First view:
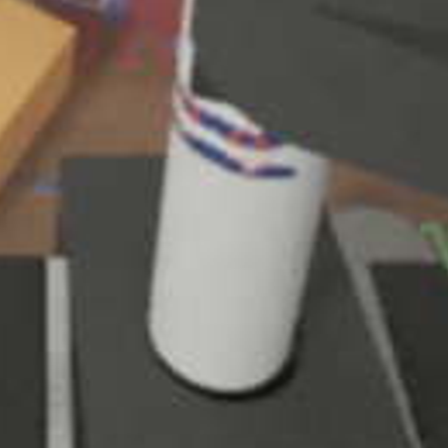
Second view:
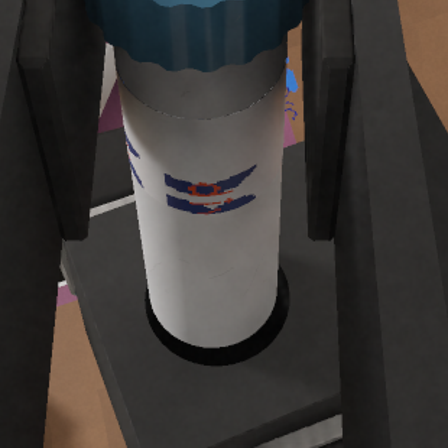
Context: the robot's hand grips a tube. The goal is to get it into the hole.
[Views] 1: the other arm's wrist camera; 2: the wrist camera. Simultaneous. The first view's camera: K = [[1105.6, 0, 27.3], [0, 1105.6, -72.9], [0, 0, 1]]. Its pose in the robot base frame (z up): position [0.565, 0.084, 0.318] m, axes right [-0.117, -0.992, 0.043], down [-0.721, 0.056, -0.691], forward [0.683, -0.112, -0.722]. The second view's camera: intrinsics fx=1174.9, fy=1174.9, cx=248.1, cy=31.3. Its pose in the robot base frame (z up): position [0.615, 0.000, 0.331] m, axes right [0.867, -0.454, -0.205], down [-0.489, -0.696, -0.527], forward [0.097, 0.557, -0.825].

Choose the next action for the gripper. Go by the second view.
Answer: It's lined up and straight, so push it straight in.

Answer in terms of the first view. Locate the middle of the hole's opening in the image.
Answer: (224, 332)

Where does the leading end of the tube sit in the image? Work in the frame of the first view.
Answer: (218, 333)

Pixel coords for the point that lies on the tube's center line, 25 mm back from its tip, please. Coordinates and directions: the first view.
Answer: (248, 156)

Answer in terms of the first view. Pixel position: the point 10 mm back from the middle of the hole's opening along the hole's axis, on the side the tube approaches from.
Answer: (236, 267)

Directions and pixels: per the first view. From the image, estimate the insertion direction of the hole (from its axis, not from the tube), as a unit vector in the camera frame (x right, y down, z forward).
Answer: [-0.01, 0.84, 0.55]

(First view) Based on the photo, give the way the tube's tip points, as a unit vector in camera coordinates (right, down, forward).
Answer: [-0.01, 0.84, 0.55]

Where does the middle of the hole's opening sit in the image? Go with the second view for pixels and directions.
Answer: (217, 296)

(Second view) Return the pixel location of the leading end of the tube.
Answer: (213, 291)

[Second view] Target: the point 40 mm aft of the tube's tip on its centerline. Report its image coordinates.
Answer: (202, 77)

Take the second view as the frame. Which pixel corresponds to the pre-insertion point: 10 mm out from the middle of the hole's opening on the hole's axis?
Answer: (215, 253)

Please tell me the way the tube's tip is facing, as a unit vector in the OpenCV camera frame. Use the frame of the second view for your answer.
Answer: [0.00, 0.63, 0.78]

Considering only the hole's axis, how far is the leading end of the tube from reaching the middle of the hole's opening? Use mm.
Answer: 0 mm

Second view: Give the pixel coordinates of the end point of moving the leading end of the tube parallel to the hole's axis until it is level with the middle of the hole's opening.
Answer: (213, 291)

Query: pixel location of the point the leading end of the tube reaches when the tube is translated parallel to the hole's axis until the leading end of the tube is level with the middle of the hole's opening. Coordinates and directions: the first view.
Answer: (218, 334)
